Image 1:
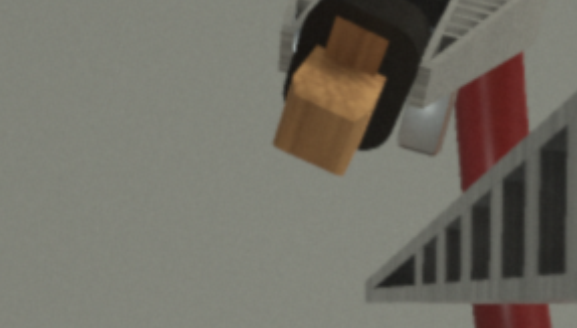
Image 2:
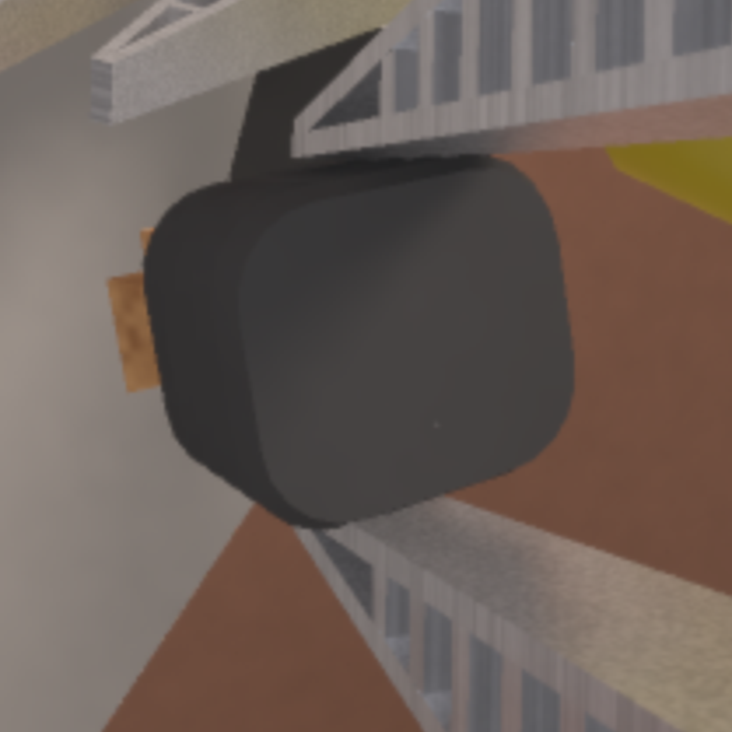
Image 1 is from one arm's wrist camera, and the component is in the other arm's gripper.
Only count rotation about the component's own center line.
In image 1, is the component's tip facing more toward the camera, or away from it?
Toward
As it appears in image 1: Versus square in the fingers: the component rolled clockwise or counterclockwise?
Clockwise
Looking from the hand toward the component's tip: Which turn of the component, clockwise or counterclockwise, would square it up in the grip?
Clockwise
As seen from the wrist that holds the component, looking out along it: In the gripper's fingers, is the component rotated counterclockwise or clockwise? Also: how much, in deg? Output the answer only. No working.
Counterclockwise, 12.1°
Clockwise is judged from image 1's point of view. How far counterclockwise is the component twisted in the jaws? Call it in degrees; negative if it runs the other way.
-12.1
